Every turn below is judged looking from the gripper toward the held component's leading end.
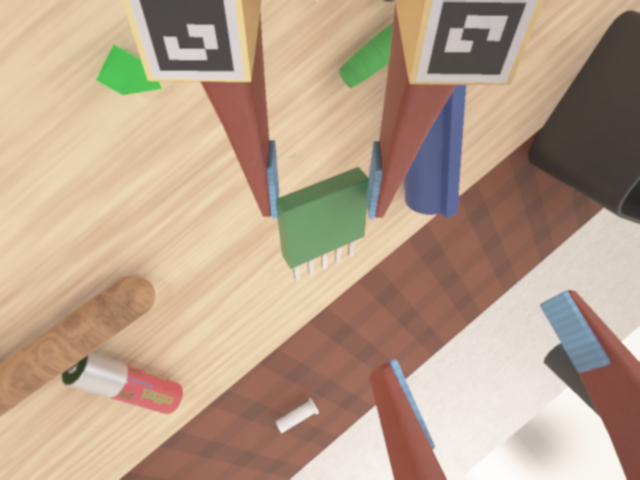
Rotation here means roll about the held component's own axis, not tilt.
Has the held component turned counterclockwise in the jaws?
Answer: yes
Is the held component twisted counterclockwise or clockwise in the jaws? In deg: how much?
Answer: 28 degrees counterclockwise
